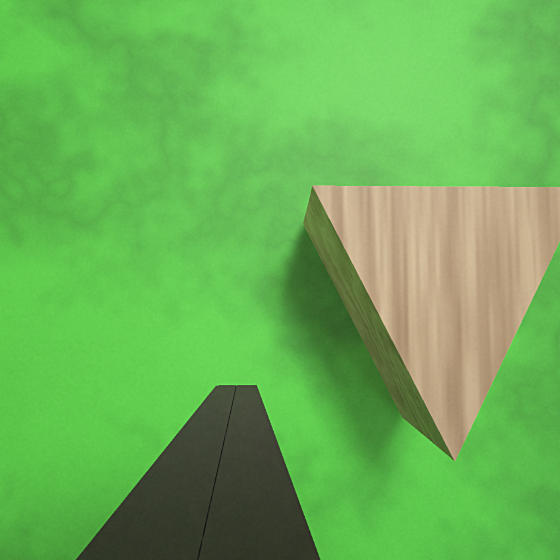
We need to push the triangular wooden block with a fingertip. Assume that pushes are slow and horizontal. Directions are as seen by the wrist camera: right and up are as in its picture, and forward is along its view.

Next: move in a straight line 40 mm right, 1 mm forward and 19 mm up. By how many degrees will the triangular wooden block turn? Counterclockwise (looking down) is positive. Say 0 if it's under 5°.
24
